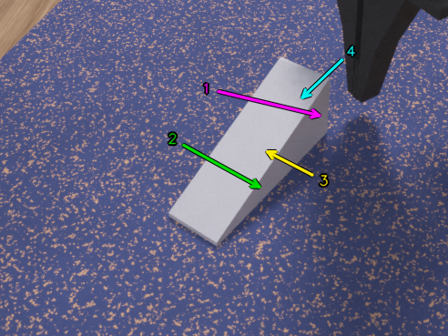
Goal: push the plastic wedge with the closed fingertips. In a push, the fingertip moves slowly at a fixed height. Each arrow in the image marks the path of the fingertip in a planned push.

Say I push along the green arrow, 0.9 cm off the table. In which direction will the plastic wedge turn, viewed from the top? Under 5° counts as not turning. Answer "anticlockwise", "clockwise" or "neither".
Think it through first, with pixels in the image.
The push goes from (183, 145) to (259, 186).
In the image, it goes mostly right.
The center of mass is at (267, 139). Projected to the push's height, it's at (267, 144).
The push's line passes below the center of mass.
Pushing right, below the center of mass, turns it counterclockwise.
Answer: anticlockwise
